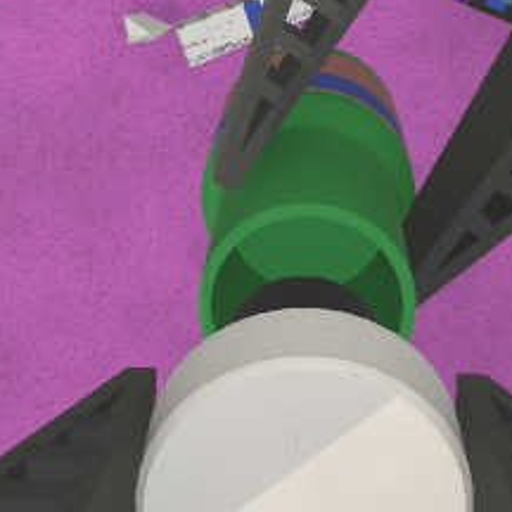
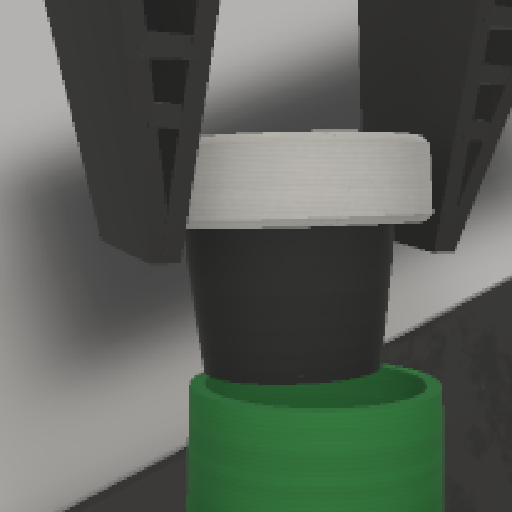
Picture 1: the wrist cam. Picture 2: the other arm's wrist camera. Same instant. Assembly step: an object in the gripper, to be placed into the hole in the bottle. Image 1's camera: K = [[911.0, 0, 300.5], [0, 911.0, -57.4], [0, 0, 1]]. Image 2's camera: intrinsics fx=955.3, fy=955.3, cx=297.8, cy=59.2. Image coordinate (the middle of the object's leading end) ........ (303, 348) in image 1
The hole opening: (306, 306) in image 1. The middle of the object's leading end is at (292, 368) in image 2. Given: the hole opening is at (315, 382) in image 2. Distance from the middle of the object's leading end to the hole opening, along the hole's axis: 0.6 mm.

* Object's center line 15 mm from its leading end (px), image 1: (303, 423)
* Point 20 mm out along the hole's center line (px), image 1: (305, 397)
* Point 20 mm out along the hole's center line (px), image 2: (316, 218)
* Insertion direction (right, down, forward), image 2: [-0.01, 0.99, -0.13]
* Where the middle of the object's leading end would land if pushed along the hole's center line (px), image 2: (292, 373)
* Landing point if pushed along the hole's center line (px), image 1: (303, 346)
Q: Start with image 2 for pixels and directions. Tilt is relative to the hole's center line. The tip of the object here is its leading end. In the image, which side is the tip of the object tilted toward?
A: Right
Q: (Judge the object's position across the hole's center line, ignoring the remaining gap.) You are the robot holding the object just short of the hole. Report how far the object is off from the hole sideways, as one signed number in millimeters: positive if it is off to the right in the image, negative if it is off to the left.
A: -2.9 mm
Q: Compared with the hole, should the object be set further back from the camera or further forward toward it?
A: Further forward
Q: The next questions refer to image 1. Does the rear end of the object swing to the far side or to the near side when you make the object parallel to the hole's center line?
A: Near side
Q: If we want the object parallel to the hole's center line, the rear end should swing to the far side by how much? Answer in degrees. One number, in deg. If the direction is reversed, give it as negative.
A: -2
